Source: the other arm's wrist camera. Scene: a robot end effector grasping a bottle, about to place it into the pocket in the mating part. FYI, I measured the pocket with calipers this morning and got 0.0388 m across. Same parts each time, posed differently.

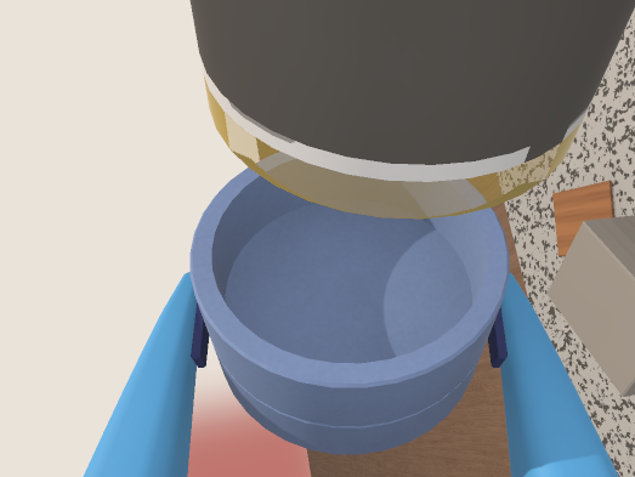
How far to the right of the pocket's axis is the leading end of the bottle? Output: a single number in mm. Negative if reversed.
+4.2
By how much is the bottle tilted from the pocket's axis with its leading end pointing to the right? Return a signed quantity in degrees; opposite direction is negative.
-2
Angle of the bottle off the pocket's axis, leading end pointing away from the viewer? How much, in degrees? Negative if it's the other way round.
-1
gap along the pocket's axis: 24.5 mm

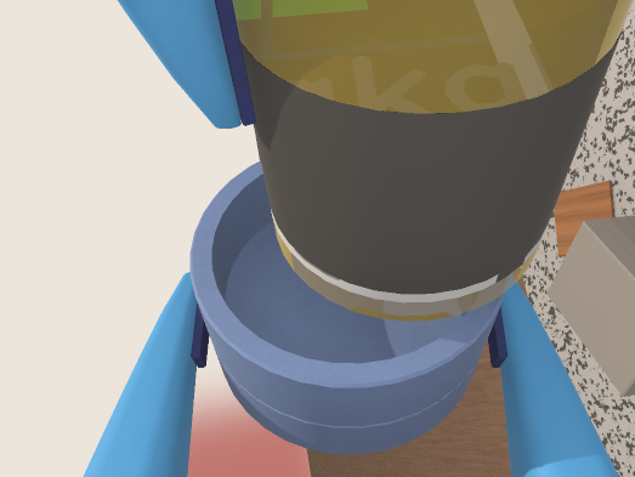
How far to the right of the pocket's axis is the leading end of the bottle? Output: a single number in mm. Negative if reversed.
+7.8
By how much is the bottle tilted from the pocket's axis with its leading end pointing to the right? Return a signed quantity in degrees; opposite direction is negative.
+2
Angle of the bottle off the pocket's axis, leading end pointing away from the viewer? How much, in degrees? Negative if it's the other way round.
+1
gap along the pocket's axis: 0.8 mm

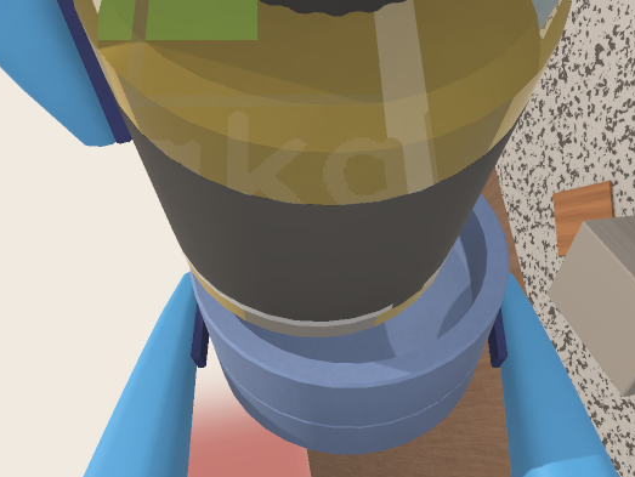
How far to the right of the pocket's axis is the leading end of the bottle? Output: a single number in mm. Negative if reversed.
-4.5
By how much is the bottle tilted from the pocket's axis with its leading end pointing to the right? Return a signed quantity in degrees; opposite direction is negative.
-3
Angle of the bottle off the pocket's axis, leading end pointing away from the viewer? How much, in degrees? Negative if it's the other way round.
+13
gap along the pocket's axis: 4.0 mm

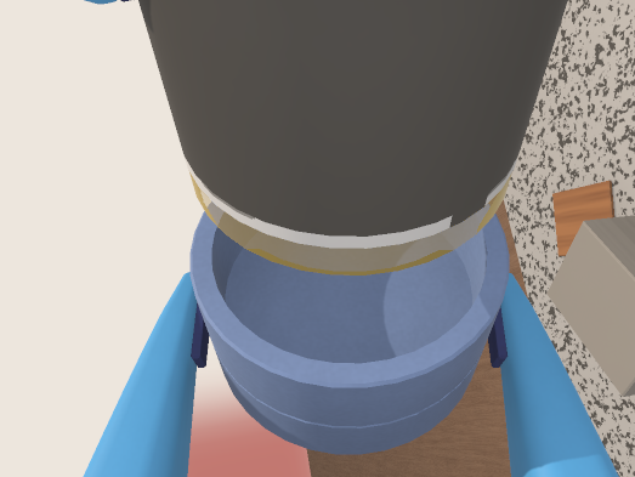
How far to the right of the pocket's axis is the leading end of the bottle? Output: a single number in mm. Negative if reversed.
0.0
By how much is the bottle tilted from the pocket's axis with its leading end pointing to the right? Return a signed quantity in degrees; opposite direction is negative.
0
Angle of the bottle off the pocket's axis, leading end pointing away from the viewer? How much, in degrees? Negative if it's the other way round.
0
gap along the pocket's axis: 14.9 mm

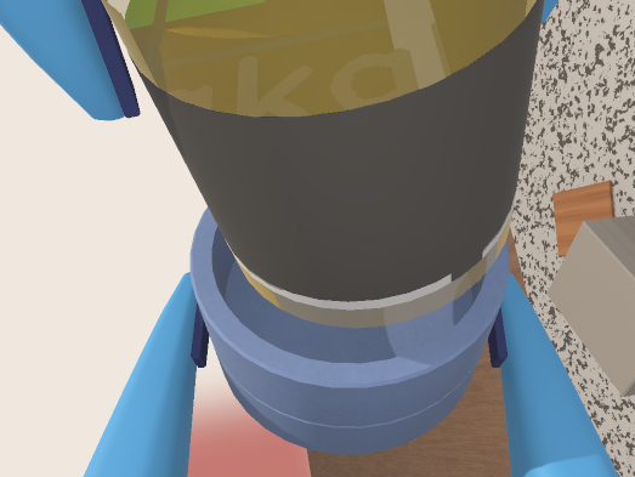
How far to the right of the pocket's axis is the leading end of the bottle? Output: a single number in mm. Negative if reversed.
+2.6
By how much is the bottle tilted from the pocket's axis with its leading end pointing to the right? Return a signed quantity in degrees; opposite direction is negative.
+8
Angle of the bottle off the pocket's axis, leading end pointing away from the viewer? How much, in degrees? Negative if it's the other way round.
+3
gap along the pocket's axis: 4.6 mm

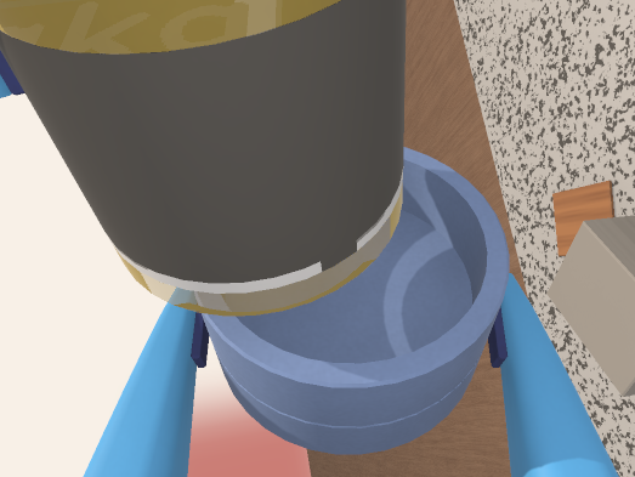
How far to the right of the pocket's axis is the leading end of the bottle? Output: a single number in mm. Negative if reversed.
-11.6
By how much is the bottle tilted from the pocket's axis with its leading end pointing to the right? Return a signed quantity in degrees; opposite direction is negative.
+4
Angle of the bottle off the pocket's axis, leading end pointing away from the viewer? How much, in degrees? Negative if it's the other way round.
-3
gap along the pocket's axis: 6.4 mm
